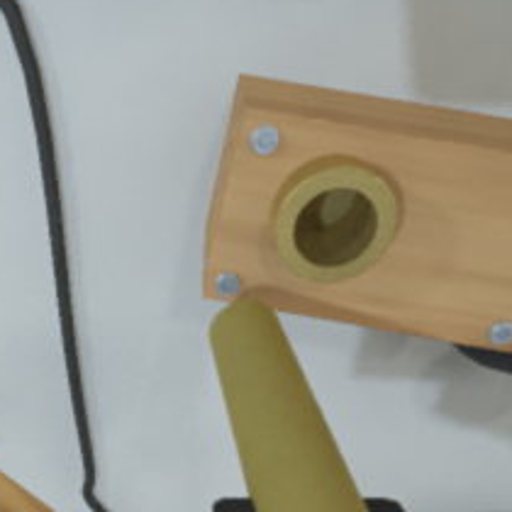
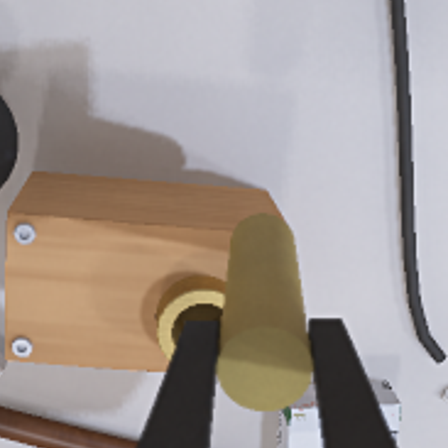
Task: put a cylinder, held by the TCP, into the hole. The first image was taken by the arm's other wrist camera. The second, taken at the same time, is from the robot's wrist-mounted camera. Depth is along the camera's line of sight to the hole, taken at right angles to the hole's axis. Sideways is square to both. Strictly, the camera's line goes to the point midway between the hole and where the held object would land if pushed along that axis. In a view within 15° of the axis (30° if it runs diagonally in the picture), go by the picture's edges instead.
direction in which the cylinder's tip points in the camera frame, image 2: [-0.01, -0.21, 0.98]
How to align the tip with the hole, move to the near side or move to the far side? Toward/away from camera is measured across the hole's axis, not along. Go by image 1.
near side
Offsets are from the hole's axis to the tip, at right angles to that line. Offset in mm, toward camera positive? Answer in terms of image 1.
-18 mm
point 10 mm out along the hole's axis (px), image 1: (342, 245)
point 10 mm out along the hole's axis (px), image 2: (206, 347)
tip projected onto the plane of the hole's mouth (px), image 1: (243, 327)
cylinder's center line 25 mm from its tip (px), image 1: (264, 389)
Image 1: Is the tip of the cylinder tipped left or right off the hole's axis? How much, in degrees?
7 deg left
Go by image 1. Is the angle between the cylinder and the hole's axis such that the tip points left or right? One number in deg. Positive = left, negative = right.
7
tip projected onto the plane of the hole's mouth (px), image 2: (261, 242)
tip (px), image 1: (244, 332)
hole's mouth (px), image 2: (203, 332)
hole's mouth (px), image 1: (334, 229)
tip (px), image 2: (262, 244)
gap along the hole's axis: 2 mm
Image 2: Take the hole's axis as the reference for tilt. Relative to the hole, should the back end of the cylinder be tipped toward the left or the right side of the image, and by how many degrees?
Toward the right side, 7 degrees
